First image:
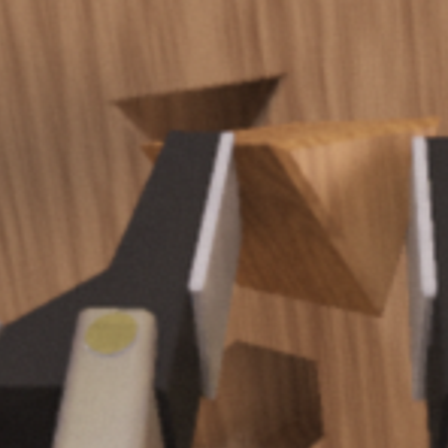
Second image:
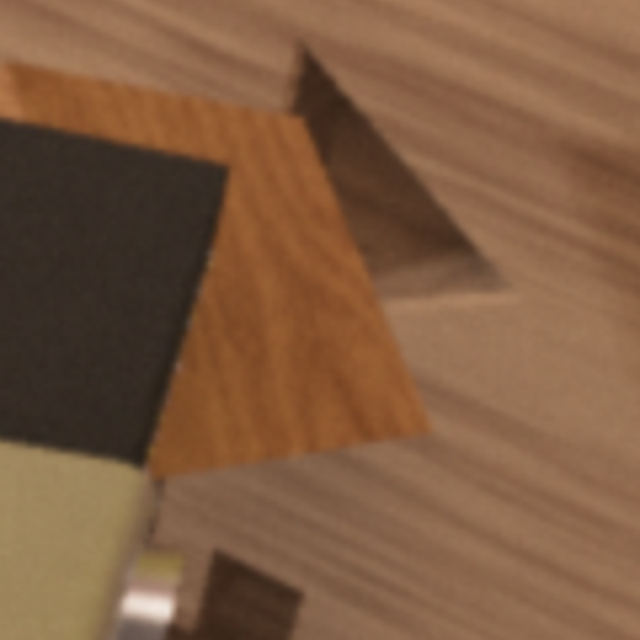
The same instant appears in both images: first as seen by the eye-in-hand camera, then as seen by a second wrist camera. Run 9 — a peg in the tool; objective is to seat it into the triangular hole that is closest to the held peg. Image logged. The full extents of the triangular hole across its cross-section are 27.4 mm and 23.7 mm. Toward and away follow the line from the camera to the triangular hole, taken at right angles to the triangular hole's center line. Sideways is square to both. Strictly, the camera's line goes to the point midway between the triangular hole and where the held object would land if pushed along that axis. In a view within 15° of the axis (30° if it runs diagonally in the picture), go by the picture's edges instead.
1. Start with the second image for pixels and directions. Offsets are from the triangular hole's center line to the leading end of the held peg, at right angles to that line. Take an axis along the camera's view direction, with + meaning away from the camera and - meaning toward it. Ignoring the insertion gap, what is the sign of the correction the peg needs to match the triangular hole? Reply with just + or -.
+
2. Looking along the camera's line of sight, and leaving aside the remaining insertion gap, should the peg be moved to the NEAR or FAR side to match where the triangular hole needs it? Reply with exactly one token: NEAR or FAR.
FAR
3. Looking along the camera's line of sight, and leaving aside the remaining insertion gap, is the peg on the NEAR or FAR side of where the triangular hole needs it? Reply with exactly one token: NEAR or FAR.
NEAR
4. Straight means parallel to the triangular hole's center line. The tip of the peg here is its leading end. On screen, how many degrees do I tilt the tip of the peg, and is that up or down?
21°, up
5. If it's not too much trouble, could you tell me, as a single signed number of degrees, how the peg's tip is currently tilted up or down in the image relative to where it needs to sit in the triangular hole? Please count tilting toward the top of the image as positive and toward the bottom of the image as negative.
-21°
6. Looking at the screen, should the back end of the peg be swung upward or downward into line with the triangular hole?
downward
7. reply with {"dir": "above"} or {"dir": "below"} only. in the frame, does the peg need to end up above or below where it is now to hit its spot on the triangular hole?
{"dir": "above"}
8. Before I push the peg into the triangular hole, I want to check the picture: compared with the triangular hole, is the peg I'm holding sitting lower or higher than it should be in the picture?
lower
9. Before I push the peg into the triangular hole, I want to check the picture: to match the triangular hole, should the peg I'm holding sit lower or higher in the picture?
higher
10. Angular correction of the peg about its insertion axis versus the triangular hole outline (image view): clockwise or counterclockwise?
counterclockwise
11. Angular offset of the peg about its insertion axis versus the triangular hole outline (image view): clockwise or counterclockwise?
clockwise
